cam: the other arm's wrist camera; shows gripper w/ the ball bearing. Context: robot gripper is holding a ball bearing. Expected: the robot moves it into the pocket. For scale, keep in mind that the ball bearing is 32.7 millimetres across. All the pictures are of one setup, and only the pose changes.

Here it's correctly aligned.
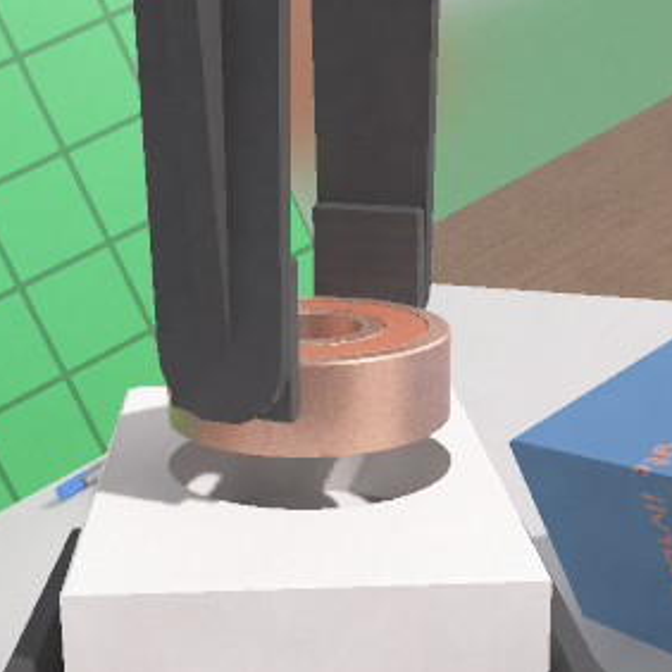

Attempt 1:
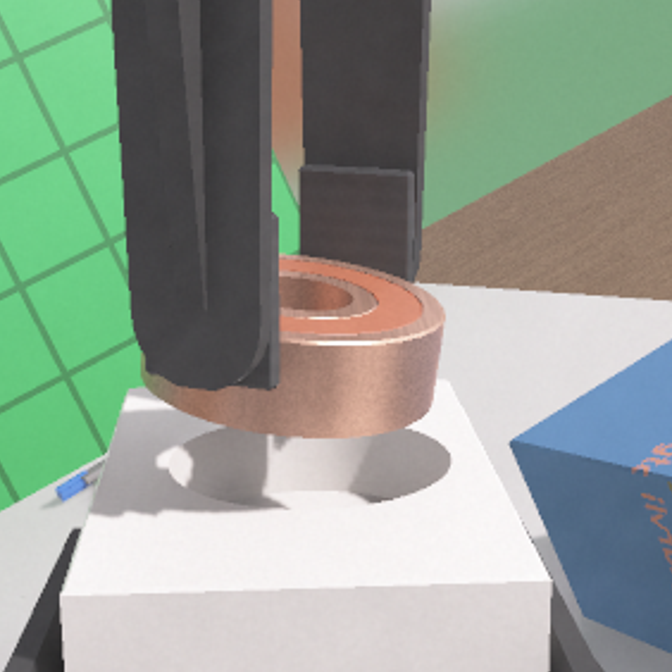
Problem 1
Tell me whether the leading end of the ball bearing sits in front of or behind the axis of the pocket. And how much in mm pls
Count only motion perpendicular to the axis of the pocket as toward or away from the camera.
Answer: 5.5 mm in front
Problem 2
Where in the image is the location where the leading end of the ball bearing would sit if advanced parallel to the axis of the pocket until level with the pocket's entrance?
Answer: [289, 474]

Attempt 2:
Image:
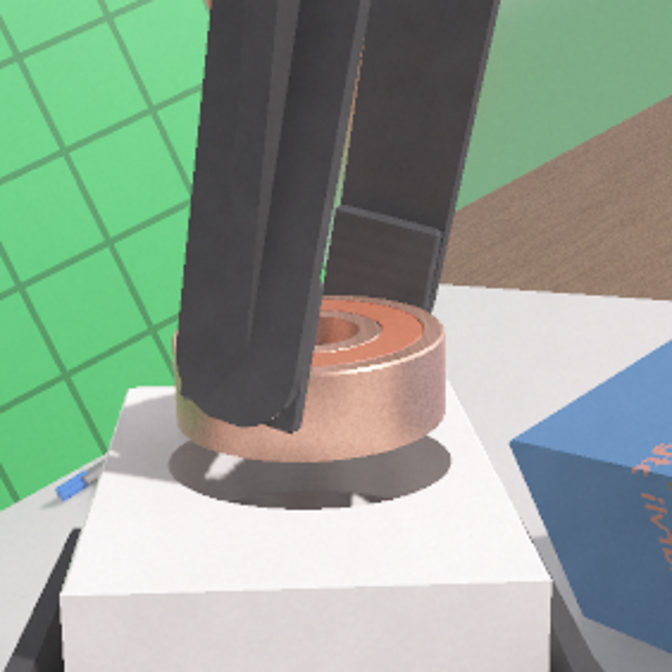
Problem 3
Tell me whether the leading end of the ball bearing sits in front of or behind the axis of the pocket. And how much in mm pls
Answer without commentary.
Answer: 7.0 mm behind
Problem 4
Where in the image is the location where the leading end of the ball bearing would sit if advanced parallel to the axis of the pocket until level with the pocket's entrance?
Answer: [311, 439]

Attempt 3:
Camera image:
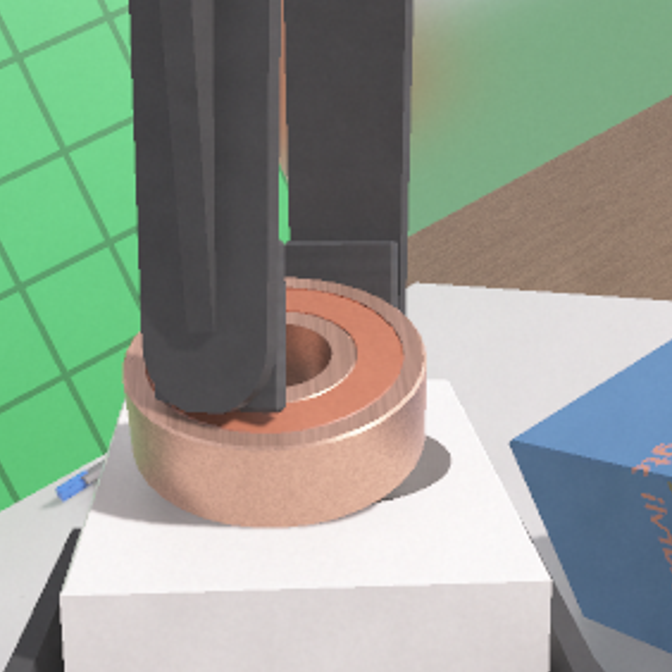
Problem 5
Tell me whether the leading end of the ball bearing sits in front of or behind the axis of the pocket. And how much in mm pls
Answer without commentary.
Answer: 6.5 mm in front
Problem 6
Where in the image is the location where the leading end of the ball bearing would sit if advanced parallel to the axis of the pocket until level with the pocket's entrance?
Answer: [279, 477]

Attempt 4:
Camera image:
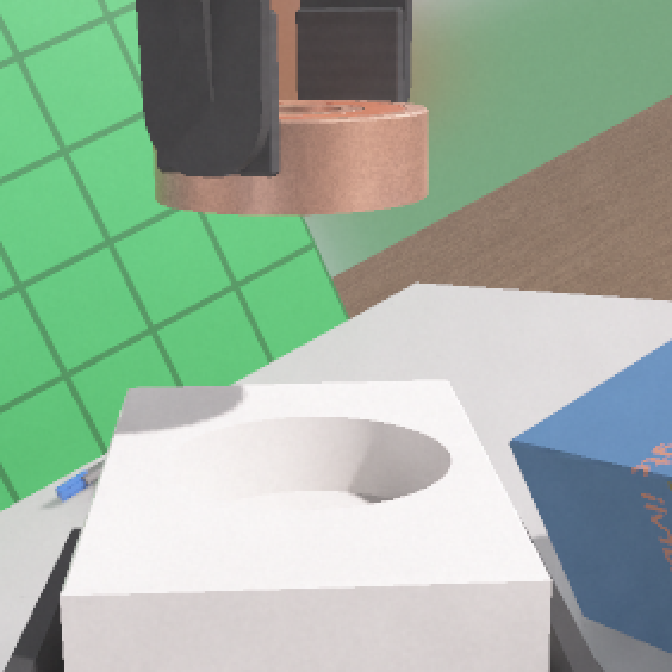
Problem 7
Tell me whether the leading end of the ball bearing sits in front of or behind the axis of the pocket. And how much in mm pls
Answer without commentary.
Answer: 11.7 mm behind
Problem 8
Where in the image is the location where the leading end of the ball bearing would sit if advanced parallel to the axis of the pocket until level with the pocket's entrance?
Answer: [295, 428]

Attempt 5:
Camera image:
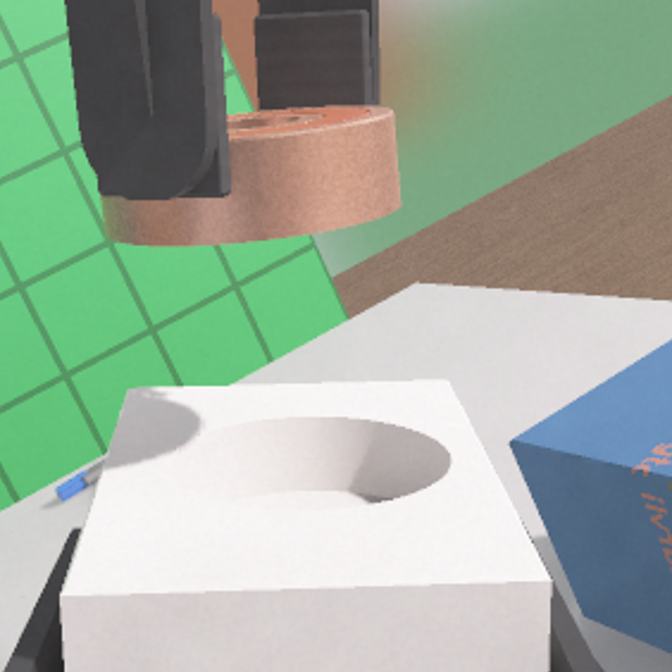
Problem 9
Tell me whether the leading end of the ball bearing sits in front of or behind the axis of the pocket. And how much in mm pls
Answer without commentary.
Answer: 2.2 mm in front
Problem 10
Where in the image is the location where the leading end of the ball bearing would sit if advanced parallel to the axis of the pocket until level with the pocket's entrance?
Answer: [260, 465]

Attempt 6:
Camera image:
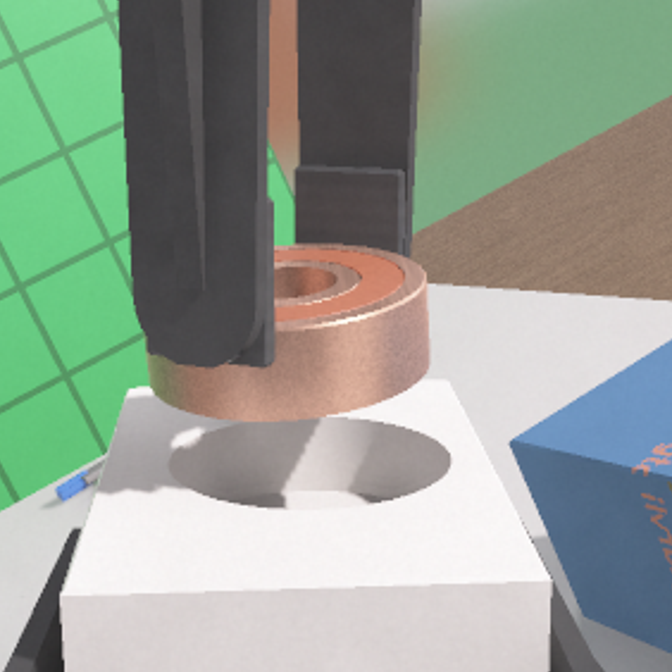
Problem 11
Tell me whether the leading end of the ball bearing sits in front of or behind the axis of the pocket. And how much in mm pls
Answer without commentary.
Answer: 1.3 mm behind
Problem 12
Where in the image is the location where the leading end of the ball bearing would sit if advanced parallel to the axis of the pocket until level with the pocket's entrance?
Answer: [291, 455]

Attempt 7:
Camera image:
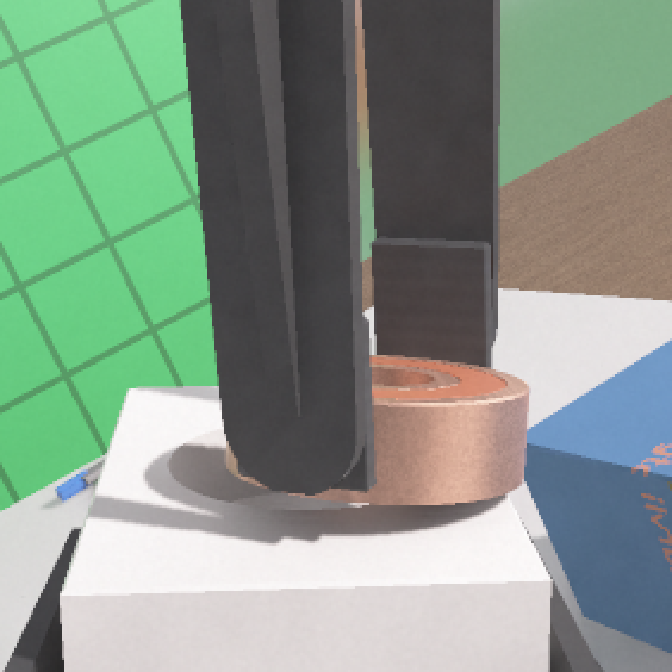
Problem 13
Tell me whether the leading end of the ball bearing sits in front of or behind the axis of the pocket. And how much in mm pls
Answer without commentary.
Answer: 9.6 mm in front
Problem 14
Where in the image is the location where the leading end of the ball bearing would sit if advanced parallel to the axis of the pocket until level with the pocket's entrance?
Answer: [374, 486]
